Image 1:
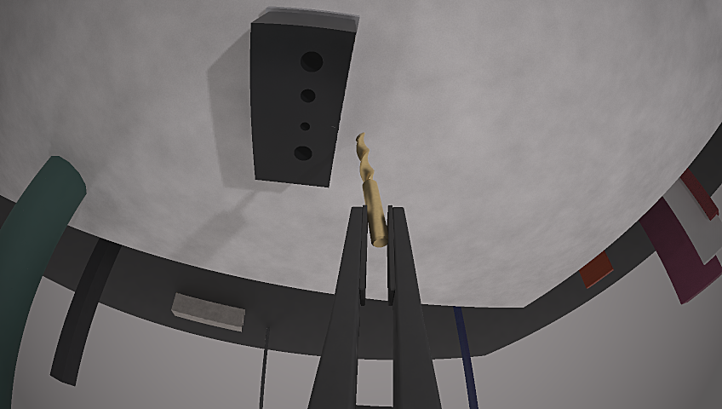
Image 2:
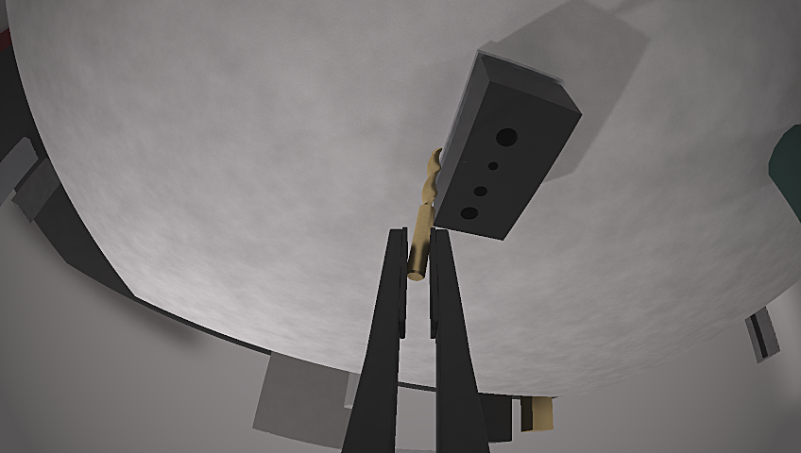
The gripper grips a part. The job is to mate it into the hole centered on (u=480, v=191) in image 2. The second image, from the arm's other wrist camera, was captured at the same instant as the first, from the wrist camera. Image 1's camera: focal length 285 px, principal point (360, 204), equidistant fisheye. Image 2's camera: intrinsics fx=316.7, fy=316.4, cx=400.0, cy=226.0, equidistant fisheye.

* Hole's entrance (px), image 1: (307, 95)
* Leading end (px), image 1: (360, 136)
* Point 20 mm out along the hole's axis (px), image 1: (303, 112)
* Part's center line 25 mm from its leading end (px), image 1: (365, 161)
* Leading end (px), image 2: (436, 151)
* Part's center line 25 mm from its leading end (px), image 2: (431, 181)
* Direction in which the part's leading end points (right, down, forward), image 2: [0.18, -0.76, 0.63]
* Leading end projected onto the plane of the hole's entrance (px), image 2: (436, 149)
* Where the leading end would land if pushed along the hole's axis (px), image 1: (360, 135)

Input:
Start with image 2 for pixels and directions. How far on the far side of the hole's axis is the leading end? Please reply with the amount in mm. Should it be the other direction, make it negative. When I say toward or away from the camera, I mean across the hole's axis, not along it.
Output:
-33

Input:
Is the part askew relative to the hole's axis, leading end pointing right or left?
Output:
Right

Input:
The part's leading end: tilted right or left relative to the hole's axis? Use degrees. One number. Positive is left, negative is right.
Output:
-5
